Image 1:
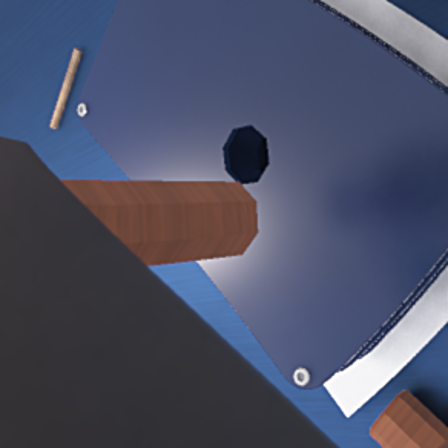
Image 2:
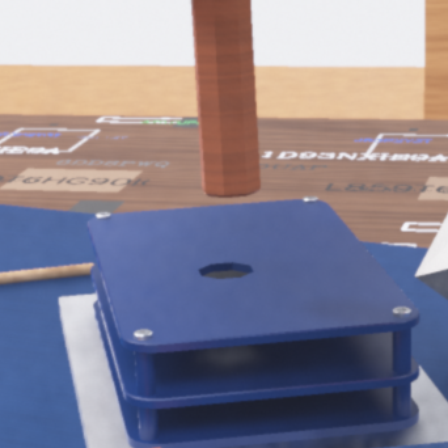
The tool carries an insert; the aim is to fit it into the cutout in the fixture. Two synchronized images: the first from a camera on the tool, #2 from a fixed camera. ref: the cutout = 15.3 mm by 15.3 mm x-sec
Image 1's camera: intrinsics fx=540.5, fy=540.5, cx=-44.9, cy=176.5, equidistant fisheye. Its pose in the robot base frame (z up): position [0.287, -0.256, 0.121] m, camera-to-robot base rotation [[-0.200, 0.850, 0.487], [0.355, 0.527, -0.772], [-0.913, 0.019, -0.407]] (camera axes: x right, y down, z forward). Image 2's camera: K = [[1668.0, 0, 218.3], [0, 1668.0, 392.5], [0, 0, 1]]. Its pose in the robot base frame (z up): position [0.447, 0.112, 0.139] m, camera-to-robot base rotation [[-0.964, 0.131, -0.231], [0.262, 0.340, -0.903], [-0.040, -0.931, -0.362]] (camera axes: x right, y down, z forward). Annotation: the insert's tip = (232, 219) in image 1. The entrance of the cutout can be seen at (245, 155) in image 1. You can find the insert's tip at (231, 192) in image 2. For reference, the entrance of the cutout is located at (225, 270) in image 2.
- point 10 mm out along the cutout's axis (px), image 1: (223, 154)
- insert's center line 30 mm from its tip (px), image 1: (124, 224)
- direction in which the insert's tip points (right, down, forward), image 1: [0.93, 0.01, 0.36]
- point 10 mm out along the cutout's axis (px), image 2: (224, 236)
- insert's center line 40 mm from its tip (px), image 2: (223, 41)
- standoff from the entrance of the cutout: 28.3 mm
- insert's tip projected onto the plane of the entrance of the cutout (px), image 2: (235, 293)
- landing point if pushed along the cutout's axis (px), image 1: (297, 210)

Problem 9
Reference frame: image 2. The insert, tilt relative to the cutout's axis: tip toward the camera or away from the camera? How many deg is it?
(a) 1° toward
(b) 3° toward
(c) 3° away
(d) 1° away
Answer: b

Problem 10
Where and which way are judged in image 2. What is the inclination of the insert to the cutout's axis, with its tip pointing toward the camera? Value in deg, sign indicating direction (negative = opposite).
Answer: 3

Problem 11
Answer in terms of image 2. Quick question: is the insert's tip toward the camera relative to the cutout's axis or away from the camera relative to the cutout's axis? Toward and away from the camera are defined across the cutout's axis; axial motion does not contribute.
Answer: toward

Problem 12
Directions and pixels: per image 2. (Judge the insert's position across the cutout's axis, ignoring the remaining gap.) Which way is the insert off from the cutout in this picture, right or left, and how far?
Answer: Right, 2.4 mm

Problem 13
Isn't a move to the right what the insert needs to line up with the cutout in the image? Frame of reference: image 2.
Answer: No
